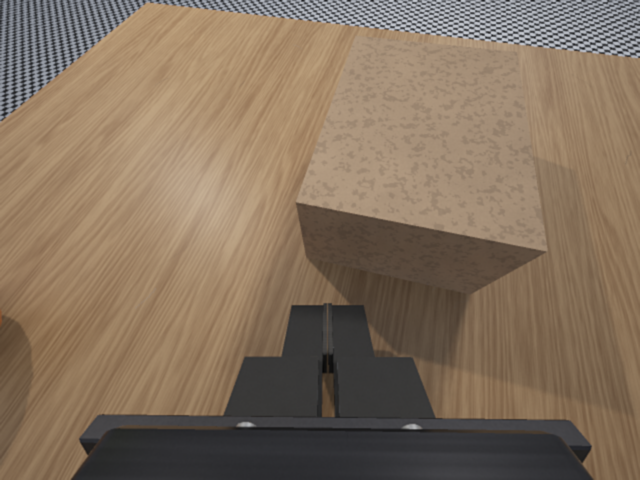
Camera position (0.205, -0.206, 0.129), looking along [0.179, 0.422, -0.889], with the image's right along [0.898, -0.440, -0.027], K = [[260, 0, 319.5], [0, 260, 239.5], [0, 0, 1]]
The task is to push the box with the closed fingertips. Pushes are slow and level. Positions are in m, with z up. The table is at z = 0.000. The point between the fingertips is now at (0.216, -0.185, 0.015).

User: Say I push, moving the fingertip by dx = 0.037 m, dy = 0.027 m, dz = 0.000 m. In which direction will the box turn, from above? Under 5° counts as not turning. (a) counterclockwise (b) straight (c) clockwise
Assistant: b

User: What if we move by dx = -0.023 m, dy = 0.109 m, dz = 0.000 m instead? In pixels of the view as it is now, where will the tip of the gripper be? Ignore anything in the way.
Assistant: (208, 161)

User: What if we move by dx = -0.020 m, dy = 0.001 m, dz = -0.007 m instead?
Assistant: (286, 332)

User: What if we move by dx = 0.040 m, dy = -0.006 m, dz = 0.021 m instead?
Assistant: (428, 265)
